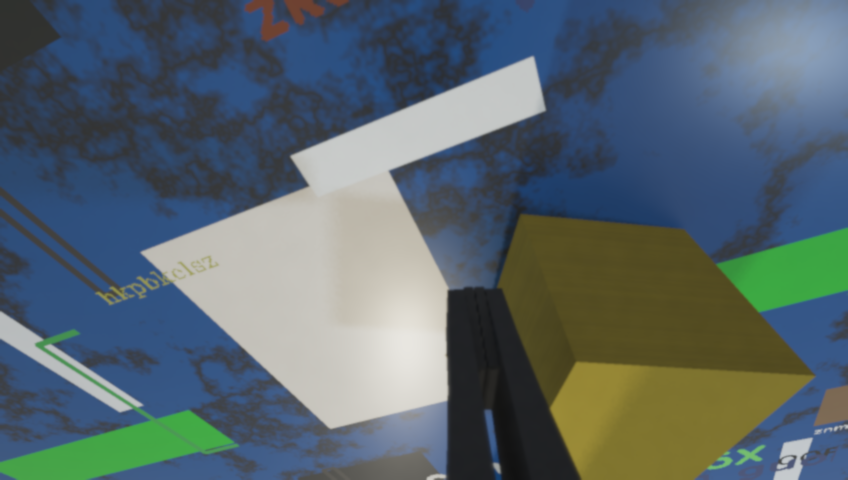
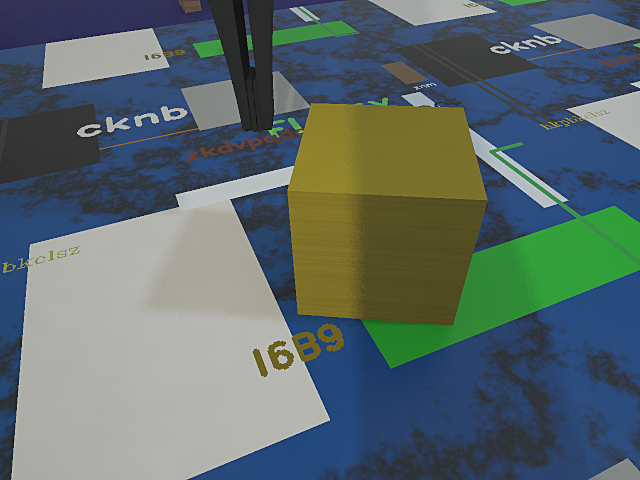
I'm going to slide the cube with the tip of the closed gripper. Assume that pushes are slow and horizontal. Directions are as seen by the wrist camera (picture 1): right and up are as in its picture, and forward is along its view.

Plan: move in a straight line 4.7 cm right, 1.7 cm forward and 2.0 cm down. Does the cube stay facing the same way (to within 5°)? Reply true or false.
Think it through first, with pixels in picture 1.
The push goes from [471, 307] to [631, 367].
In picture 1, it goes mostly right.
The center of mass is at [602, 346]. Projected to the push's height, it's at [625, 396].
The push's line passes above the center of mass.
Pushing right, above the center of mass, turns it clockwise.
Answer: false

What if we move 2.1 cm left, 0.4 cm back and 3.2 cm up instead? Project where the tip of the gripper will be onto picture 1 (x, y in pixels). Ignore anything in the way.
[386, 175]

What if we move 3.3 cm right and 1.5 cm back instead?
[638, 319]
